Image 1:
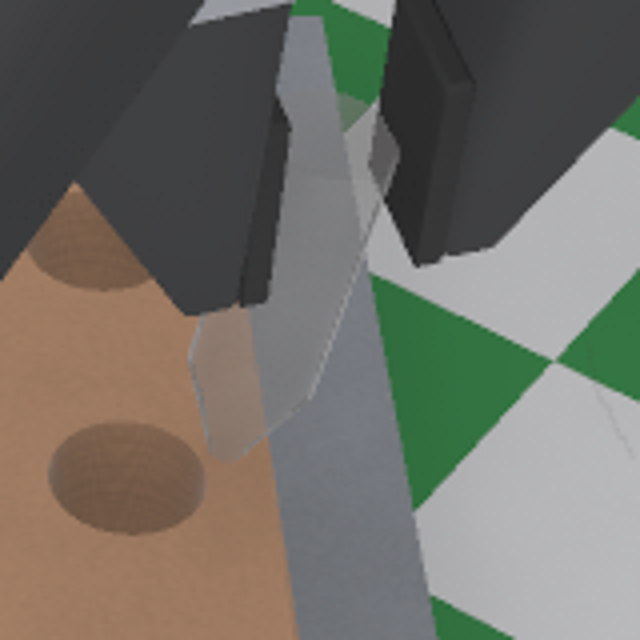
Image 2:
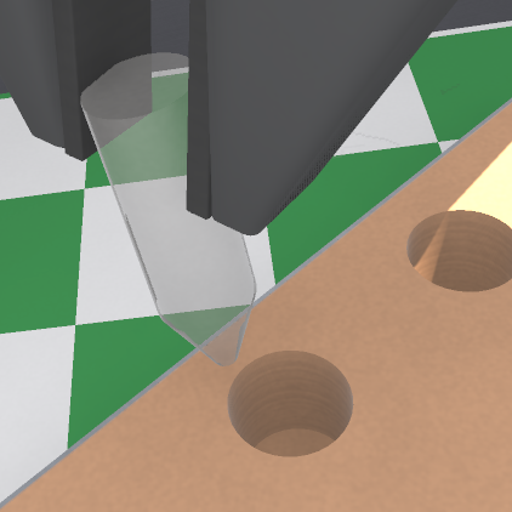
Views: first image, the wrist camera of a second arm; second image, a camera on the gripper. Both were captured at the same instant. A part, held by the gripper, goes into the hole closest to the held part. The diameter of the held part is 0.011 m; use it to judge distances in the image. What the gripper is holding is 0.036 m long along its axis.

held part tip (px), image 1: (224, 450)
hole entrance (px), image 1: (127, 477)
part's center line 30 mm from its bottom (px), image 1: (313, 192)
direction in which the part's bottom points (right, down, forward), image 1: [-0.11, 0.69, 0.71]
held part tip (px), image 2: (226, 356)
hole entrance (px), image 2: (289, 401)
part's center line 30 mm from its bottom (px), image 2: (156, 141)
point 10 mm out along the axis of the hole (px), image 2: (283, 344)
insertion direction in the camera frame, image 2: [0.16, 0.72, 0.68]
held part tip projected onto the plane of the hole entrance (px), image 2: (227, 365)
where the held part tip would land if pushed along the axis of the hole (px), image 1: (222, 464)

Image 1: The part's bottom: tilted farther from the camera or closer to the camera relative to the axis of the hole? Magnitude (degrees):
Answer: closer, 2 degrees

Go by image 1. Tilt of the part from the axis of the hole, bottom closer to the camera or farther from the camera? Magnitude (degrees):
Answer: closer, 2 degrees

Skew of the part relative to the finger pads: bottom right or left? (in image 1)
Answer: left

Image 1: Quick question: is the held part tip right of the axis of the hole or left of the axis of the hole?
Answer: right

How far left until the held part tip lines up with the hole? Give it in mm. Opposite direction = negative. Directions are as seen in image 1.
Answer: 7.9

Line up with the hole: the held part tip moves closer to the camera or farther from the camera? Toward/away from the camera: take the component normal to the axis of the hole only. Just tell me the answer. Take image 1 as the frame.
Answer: closer

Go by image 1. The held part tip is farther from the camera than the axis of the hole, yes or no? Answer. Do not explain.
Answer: yes

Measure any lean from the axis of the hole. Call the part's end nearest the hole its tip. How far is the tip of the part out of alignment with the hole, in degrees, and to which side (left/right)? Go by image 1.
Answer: 8 degrees, left

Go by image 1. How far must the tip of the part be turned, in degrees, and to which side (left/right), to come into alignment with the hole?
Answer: 8 degrees, right

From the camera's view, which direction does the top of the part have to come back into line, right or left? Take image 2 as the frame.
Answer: Right
